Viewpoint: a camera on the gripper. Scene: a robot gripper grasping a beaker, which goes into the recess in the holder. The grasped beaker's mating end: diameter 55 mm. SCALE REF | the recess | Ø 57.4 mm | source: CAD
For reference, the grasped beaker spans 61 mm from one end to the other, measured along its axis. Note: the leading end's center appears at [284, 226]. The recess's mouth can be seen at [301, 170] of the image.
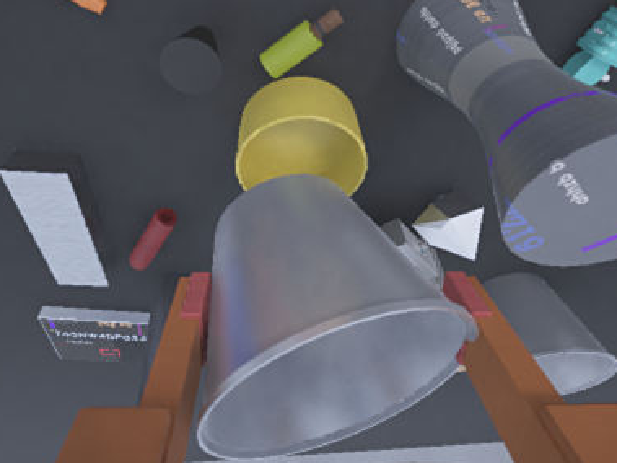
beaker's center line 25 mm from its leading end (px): [304, 281]
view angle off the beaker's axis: 52°
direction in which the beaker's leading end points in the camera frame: [-0.26, -0.57, 0.78]
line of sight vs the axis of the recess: 43°
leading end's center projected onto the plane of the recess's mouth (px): [282, 174]
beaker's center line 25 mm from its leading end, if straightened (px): [285, 284]

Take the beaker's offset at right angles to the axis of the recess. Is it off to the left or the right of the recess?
left

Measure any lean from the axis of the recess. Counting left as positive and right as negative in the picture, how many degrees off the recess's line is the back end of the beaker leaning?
-15°

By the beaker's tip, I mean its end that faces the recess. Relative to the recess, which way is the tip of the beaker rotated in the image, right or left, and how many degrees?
Left, 15 degrees

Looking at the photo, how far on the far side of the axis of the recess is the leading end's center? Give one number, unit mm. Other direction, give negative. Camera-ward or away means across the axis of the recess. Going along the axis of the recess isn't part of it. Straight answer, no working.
2.1

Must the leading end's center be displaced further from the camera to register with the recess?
no
